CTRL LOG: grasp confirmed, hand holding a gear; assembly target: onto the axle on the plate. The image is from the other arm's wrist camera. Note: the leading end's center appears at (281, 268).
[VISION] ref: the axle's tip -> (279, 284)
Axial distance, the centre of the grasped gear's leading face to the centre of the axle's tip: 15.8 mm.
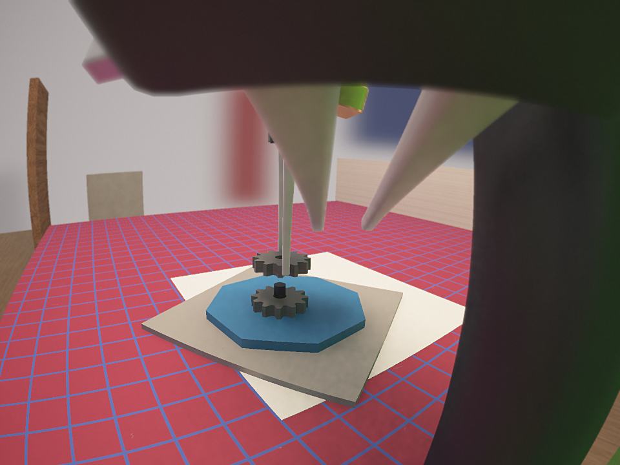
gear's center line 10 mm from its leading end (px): (281, 258)
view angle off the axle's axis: 68°
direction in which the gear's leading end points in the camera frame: [-0.04, 0.98, 0.19]
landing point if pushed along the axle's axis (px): (281, 283)
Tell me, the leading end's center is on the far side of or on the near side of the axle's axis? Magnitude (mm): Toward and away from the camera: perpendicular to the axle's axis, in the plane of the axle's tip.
Can't tell exactly from this view: probably between 1.0 mm to the far side and 13.0 mm to the far side. A closer look or another angle would help.
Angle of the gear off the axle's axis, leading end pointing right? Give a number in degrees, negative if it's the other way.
0
